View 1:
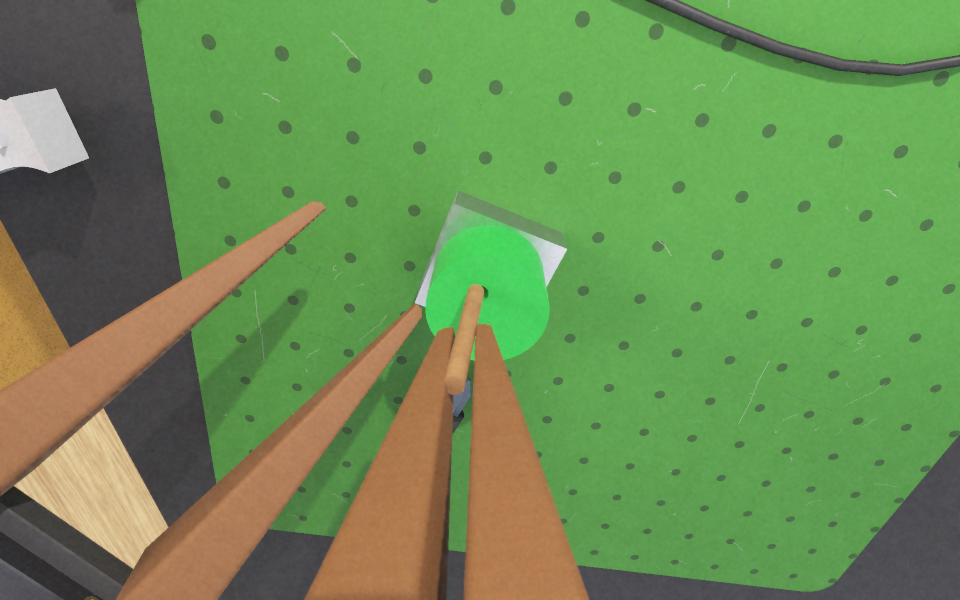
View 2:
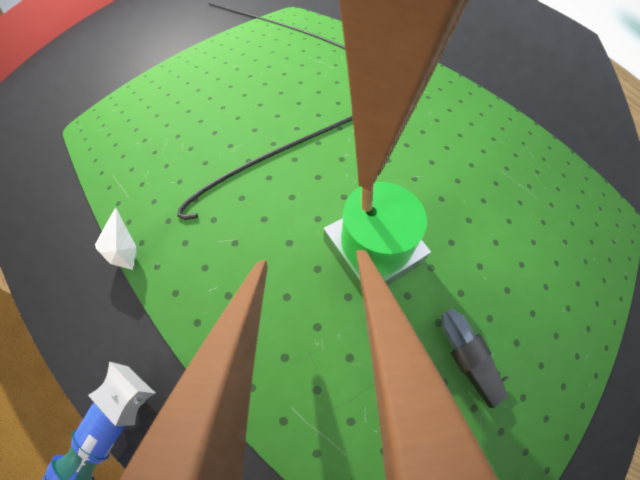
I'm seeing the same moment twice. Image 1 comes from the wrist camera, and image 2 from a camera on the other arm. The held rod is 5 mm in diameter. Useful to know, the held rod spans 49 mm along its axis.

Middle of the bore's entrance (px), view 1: [479, 293]
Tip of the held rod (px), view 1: [476, 291]
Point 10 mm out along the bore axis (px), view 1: [478, 310]
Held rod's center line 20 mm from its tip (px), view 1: [468, 322]
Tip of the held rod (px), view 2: [366, 206]
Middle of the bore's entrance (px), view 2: [371, 211]
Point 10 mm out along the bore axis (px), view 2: [374, 199]
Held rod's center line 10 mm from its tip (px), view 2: [367, 194]
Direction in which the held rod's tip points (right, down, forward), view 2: [0.09, 0.46, 0.88]
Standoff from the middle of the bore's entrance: 2.8 mm
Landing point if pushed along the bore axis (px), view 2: [366, 210]
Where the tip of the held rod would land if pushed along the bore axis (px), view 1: [476, 287]
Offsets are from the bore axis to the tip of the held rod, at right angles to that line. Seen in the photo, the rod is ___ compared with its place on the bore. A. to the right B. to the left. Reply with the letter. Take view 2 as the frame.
B
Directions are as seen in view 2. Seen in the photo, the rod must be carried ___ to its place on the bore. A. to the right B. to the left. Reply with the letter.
A
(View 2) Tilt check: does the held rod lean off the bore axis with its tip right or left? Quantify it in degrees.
5° right
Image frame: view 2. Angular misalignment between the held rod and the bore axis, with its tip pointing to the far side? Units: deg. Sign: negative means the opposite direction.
2
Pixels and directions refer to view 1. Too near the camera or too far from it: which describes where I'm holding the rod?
Too near the camera.
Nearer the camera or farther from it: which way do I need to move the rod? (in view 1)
Farther from it.
